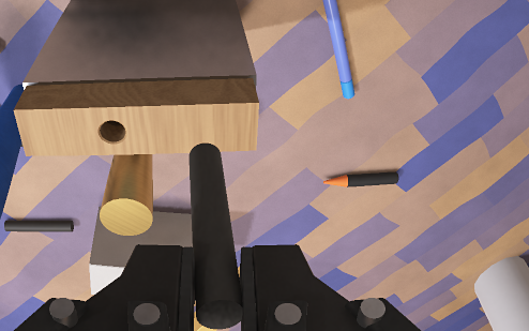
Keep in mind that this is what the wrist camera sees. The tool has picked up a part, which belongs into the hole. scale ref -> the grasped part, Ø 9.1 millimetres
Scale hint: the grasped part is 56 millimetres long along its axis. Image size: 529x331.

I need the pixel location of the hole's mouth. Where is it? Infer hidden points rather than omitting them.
(112, 132)

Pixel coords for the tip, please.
(205, 156)

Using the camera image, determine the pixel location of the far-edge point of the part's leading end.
(203, 170)

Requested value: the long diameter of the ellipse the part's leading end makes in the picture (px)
32

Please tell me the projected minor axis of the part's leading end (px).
27

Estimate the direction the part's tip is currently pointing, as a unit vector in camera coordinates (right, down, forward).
[-0.07, -0.43, 0.90]

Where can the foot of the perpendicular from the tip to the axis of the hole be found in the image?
(98, 207)

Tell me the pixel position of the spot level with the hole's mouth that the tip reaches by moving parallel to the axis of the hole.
(200, 85)

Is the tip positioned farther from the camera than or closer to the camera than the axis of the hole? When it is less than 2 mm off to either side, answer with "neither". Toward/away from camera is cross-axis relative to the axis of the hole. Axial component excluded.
closer

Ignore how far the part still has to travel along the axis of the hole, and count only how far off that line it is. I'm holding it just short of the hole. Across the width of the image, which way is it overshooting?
To the right.

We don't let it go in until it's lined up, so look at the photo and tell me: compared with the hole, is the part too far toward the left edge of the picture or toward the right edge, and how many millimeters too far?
Toward the right edge, 30 mm

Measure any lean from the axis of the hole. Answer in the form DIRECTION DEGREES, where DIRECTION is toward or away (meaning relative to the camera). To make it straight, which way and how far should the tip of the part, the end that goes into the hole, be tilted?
toward 6
